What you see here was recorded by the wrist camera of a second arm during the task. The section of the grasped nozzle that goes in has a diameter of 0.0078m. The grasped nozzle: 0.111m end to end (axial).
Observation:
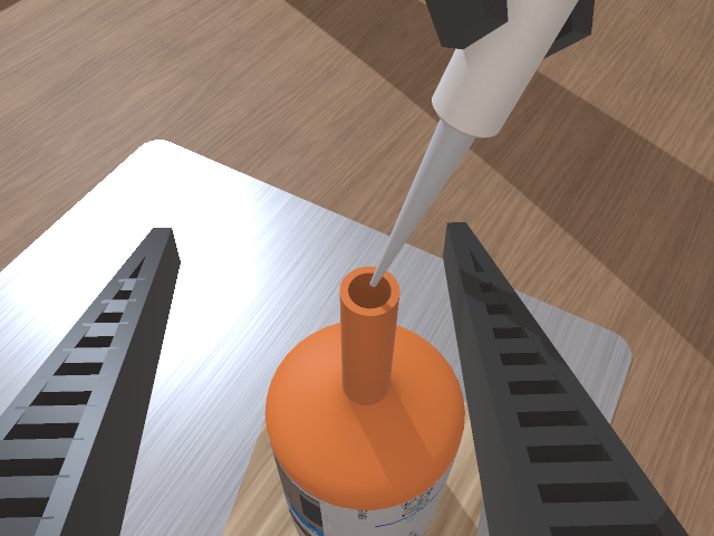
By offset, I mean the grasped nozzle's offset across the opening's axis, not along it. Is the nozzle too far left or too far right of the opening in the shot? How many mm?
Right, 0.7 mm
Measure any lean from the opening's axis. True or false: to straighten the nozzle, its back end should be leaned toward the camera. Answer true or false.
true
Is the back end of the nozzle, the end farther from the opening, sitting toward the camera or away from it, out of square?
Away from it
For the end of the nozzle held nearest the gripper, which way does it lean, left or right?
right
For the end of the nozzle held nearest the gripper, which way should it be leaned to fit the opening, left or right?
left
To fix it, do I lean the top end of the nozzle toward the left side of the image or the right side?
Left side
